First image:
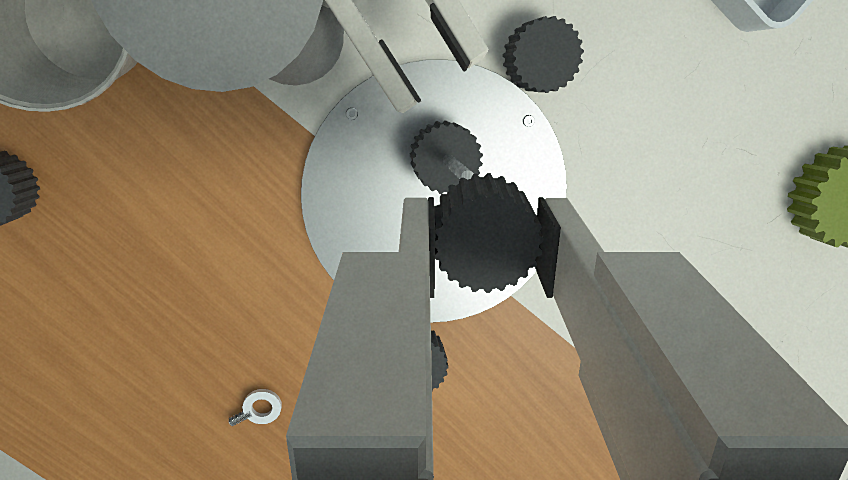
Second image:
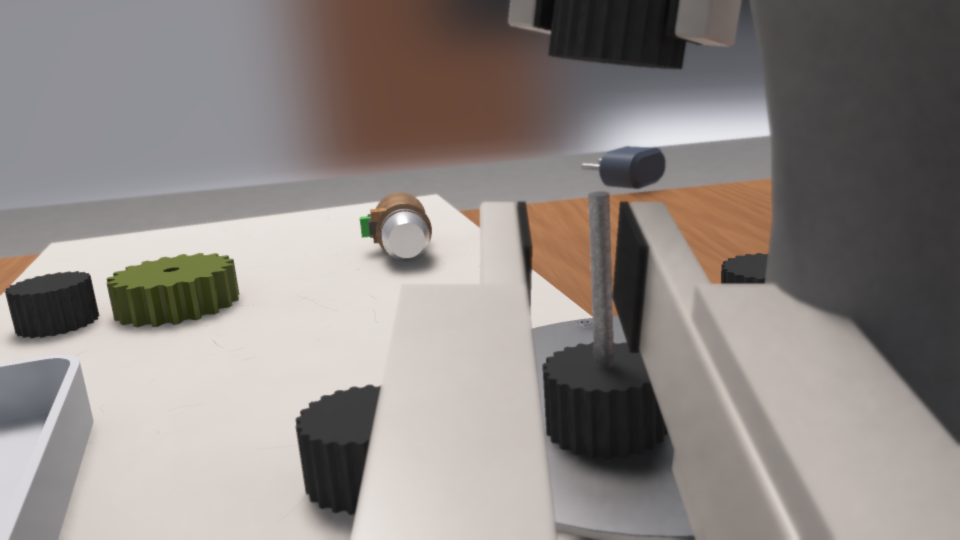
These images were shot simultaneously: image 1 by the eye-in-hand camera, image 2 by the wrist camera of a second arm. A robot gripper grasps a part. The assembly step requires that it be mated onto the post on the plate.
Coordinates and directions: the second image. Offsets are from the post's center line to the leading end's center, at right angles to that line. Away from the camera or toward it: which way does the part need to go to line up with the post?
toward

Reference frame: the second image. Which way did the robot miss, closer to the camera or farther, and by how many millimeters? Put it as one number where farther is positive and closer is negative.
+7.3 mm

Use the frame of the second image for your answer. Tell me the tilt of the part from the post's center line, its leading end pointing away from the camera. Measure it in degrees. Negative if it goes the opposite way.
-5

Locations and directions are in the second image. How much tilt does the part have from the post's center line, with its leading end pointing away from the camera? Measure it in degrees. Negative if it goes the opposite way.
-5

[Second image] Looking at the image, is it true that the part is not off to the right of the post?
No

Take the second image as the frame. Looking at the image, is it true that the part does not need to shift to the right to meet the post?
Yes

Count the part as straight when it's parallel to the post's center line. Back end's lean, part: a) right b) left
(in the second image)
a

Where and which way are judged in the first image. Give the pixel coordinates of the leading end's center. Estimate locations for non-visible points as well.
(482, 220)

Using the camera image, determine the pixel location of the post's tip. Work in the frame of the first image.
(467, 177)

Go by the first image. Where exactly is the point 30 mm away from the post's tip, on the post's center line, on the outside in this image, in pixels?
(486, 194)

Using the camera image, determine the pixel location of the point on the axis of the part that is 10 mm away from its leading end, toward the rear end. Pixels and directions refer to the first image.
(485, 233)

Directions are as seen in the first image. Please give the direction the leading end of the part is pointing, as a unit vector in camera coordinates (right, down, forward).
[0.00, -0.42, 0.91]

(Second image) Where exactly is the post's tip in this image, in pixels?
(598, 193)

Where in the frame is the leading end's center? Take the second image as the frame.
(614, 62)

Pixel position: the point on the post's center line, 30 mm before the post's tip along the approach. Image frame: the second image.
(594, 64)

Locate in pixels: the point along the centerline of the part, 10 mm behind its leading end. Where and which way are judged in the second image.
(620, 18)

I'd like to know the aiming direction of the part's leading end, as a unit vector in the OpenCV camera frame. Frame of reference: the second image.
[-0.10, 0.97, 0.23]

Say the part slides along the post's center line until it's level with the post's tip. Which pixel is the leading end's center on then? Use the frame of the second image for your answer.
(617, 186)

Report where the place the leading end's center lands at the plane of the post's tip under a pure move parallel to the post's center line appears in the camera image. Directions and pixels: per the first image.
(464, 200)
